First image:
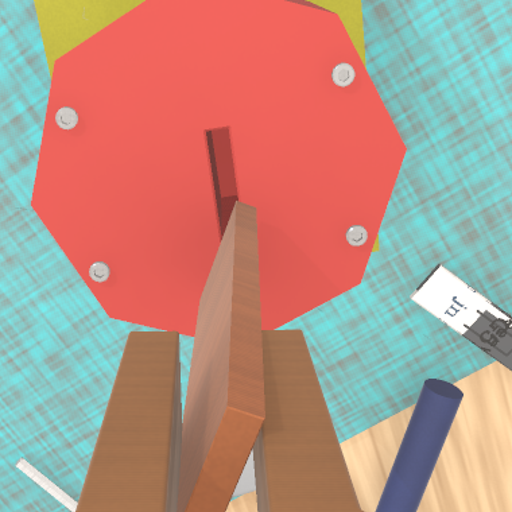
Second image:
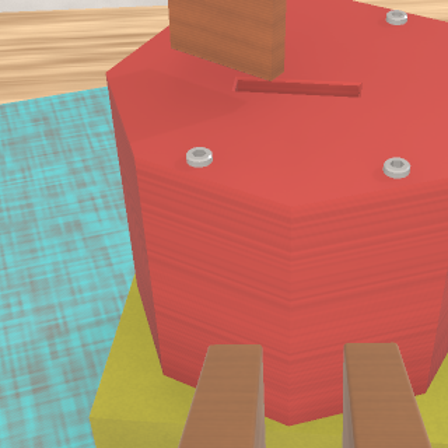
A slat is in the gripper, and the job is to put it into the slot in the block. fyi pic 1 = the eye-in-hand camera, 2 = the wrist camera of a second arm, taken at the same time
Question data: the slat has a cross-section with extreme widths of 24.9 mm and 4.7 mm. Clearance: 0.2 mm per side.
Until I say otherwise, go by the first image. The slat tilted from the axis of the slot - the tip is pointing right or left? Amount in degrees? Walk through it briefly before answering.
Tip at (227, 254)
50 mm back along its center line: (221, 343)
If it were straight, that would be at (231, 347)
The difference has a component of 9.4 px left
At about 5.79 px/mm, that's 9.4 / 5.79 = 1.6 mm
Its back end leans asin(1.6 / 50) = 2° that way, so its tip points right
Answer: Right, 2 deg

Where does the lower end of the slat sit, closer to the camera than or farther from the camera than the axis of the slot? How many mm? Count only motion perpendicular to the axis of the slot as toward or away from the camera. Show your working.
The first image: tip at (227, 254), slot at (225, 186)
The second image: tip at (226, 60), slot at (297, 86)
Let g be the gap along the axis, d the offset away from the first image's camera, and s the offset to the right in the first image
s ≈ -0.1 mm
In the first image it looks 15.3 mm out along the axis: 0.24 g + 0.97 d = 15.3
In the second image it looks 4.9 mm out along the axis: 0.87 g + 0.08 d - 0.48 s = 4.9
Solving: g = 4.2 mm, d = 14.7 mm
Answer: Farther, 14.7 mm

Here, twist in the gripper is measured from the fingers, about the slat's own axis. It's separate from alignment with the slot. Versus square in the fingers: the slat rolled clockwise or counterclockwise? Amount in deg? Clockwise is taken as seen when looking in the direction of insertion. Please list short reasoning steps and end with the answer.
Across its tip, its midline runs from (217, 250) to (237, 257)
Square in the fingers, that would run from (217, 254) to (237, 254)
So it's rolled about 20° clockwise
Answer: Clockwise, 20 deg

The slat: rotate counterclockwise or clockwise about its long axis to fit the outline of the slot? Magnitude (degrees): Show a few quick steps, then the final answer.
Across its tip, its midline runs from (217, 250) to (237, 257)
Matched to the slot, that would run from (217, 255) to (237, 252)
So it's rolled about 28° clockwise
Answer: Counterclockwise, 28 deg

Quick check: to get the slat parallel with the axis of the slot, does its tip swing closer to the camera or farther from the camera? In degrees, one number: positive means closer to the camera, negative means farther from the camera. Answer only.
+1
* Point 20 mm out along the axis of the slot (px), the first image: (226, 210)
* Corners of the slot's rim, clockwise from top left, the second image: (237, 77), (359, 83), (358, 96), (234, 89)
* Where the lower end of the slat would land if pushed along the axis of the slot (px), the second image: (227, 79)
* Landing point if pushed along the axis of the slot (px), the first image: (227, 248)
